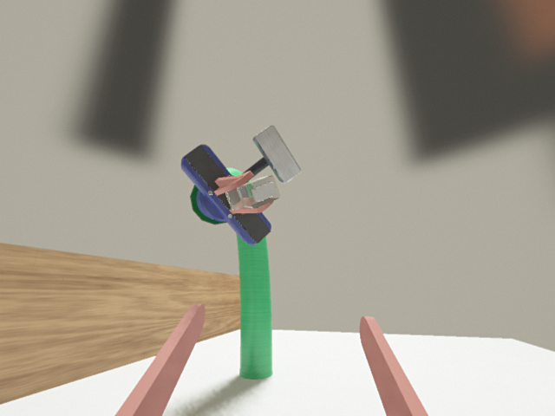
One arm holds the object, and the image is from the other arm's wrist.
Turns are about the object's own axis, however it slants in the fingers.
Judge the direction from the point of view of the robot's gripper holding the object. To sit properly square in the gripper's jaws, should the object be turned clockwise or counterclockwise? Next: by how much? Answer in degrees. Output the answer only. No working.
Clockwise, 18°
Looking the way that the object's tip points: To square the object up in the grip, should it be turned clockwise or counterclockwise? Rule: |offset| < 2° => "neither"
Clockwise
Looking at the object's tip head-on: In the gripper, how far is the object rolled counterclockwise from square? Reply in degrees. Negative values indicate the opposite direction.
-18
